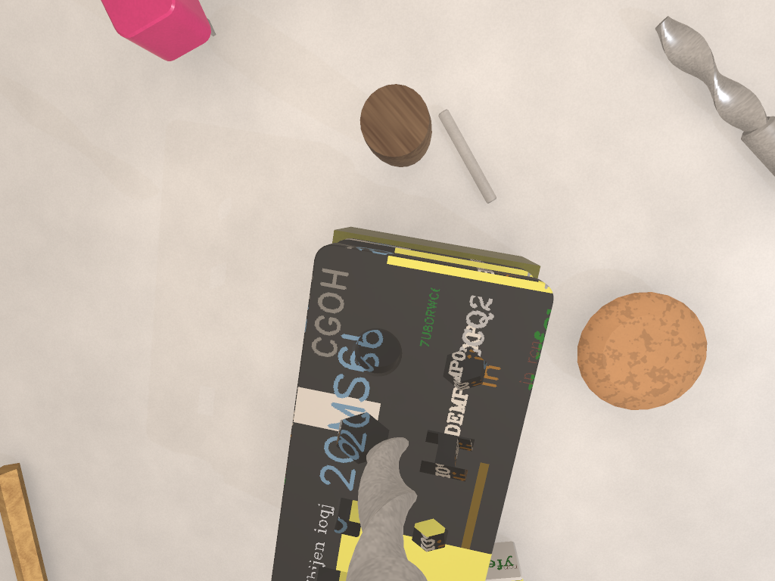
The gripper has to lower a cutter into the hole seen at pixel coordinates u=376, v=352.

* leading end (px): [387, 450]
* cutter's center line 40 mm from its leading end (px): [387, 541]
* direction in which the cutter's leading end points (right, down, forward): [0.00, 0.00, 1.00]
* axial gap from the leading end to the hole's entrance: 27.1 mm
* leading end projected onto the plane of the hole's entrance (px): [396, 403]
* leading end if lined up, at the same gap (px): [362, 387]
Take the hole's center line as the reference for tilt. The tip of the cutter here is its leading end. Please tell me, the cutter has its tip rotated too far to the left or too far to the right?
Too far to the left.
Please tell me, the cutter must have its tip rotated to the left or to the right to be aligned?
To the right.
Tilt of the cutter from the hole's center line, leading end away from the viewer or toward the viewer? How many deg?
away, 11 degrees
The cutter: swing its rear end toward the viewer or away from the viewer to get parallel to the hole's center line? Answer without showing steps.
away
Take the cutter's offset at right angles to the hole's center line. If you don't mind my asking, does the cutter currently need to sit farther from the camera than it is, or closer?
closer
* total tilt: 12 degrees
